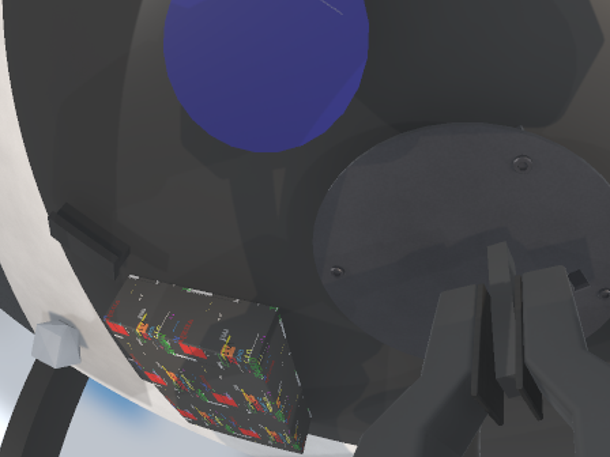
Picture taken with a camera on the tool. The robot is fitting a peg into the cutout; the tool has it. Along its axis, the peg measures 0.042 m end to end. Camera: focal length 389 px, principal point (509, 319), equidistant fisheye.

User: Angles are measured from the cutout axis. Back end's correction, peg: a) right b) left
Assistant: b
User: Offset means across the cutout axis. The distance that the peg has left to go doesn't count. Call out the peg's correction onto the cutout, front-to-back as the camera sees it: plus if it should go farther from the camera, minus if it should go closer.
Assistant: +19 mm
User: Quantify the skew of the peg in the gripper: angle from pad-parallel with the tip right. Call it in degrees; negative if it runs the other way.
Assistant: -6
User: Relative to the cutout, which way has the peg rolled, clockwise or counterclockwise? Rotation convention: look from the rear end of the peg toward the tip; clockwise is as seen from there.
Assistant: Clockwise
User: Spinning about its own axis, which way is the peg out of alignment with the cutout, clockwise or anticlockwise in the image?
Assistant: It's out clockwise.
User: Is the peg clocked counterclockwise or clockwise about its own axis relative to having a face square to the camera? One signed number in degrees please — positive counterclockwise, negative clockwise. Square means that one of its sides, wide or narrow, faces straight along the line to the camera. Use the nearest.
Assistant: 14
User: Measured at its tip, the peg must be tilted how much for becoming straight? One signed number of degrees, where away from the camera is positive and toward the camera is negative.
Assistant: -4°
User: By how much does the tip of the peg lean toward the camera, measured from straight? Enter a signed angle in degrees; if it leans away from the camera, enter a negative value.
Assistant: -4°
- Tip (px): (501, 254)
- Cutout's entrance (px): (577, 281)
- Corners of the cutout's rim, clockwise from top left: (564, 276), (580, 270), (590, 286), (574, 292)
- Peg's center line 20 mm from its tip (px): (506, 307)
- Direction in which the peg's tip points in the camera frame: [-0.08, -0.73, 0.67]
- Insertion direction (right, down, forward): [0.00, -0.78, 0.62]
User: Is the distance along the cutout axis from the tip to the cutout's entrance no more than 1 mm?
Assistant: No
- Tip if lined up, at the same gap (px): (579, 295)
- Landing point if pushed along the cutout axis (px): (501, 240)
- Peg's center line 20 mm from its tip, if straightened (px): (499, 311)
